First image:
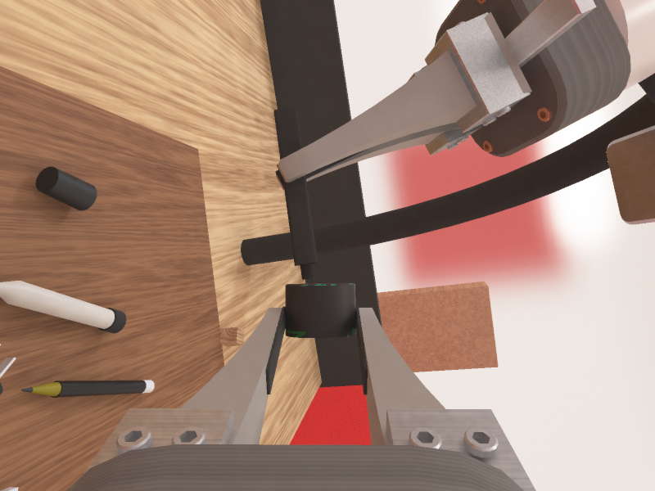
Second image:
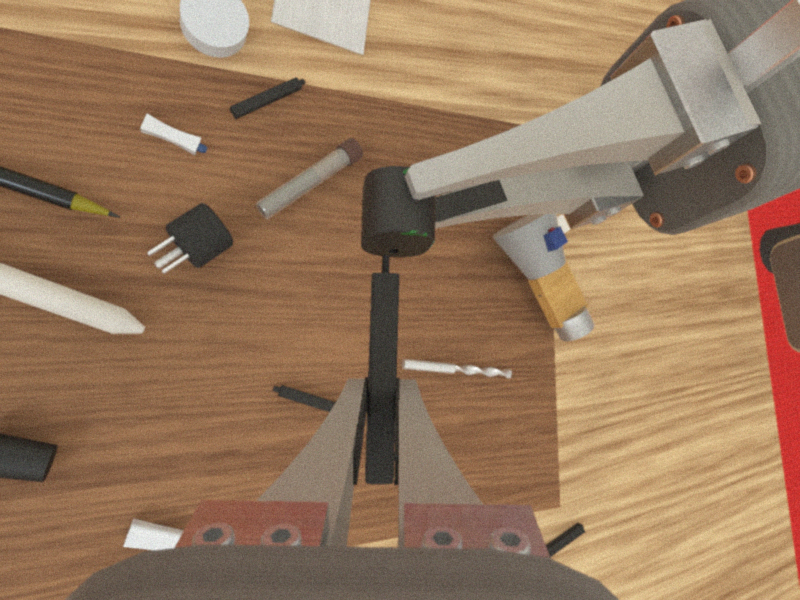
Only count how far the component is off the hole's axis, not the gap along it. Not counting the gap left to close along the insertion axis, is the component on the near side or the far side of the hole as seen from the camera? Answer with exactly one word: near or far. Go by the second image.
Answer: near
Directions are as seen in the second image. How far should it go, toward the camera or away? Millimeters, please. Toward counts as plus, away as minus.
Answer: -1.4 mm
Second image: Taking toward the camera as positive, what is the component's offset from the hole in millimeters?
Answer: 1.4 mm
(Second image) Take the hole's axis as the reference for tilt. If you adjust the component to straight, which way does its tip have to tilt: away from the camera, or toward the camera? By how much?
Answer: Away from the camera, 7 degrees
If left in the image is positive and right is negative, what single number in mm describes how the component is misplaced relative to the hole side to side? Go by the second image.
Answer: +2.0 mm
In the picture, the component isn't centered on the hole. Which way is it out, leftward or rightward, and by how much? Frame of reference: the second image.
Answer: Leftward, 2.0 mm
